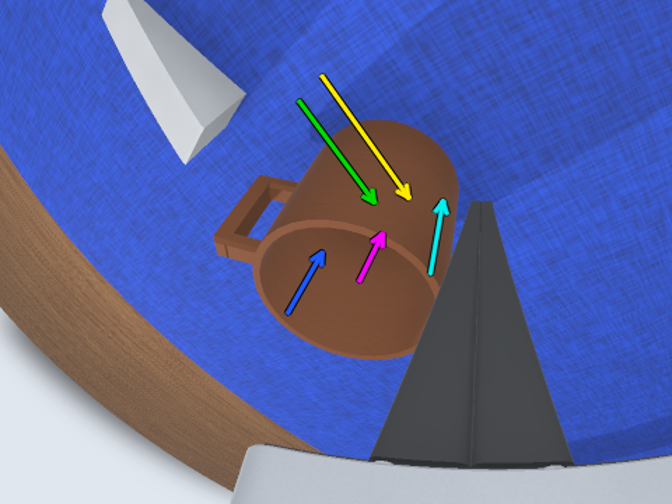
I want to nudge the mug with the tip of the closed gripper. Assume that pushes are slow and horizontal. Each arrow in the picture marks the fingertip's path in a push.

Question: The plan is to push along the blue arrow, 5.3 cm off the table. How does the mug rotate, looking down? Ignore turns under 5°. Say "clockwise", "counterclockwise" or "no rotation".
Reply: clockwise
